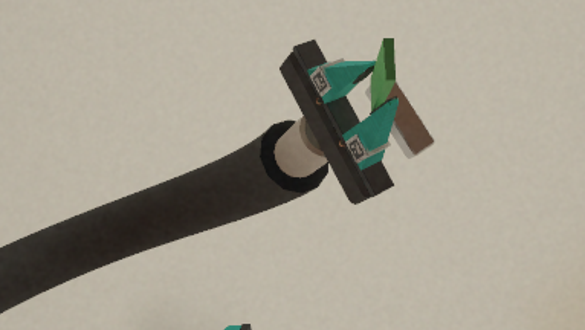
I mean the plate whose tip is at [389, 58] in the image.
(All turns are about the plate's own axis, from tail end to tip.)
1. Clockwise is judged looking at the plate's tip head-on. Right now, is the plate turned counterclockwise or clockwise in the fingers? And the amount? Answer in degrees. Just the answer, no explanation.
27° clockwise
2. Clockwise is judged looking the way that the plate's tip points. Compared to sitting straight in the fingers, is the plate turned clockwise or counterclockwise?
counterclockwise
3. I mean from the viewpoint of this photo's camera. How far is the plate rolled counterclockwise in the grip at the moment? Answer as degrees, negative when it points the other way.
-27
